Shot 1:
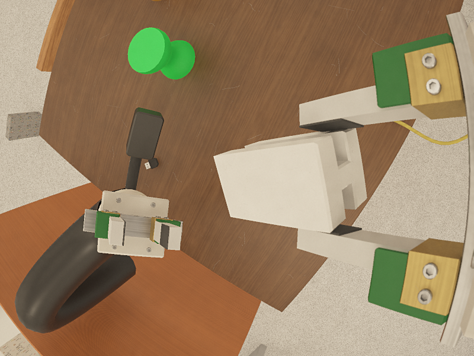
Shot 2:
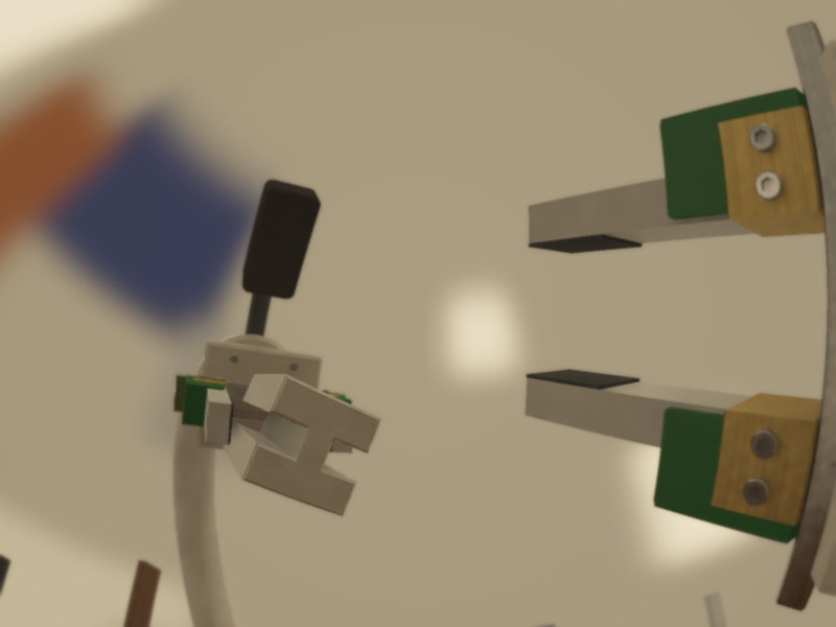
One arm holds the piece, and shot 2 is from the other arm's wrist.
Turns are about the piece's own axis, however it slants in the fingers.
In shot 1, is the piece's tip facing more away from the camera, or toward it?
away
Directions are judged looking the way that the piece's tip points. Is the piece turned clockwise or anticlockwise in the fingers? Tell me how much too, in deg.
18.5° anticlockwise
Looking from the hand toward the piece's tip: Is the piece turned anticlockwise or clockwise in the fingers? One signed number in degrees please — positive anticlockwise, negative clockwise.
18.5
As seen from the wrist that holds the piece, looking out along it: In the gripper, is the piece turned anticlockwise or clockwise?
anticlockwise
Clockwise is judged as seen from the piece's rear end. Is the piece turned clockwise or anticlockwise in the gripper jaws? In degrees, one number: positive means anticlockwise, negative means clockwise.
18.5
